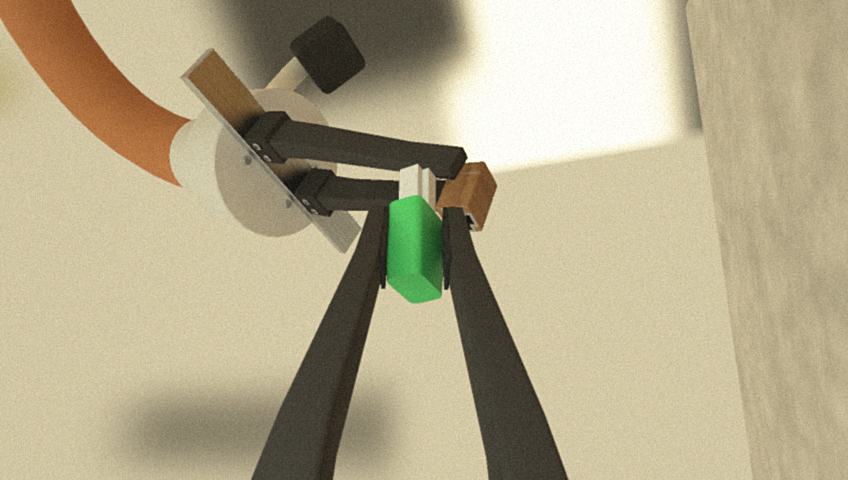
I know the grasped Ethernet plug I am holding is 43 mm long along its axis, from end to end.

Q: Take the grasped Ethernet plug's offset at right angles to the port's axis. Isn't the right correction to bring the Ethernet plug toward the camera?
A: No

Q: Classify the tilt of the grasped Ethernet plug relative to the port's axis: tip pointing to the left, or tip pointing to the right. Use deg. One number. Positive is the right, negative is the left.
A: -17.8

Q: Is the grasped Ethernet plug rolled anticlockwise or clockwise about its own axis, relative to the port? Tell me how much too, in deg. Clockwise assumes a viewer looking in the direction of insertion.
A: clockwise, 0.1 degrees

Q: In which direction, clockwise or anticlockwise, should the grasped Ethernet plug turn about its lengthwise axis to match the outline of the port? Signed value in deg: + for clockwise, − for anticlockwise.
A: -0.1

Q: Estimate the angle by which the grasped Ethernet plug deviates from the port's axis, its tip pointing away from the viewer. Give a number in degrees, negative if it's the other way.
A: +5.2

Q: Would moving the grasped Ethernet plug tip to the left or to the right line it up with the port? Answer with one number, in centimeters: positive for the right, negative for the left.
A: +1.9

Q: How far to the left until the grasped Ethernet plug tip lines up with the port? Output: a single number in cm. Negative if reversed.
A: -1.9
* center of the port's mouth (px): (458, 220)
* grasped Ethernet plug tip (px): (417, 176)
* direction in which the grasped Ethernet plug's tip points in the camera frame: [0.01, -0.83, 0.56]
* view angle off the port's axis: 56.2 degrees
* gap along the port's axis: 0.5 cm
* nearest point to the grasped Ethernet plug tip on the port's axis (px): (454, 231)
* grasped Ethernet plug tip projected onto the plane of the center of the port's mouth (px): (422, 165)
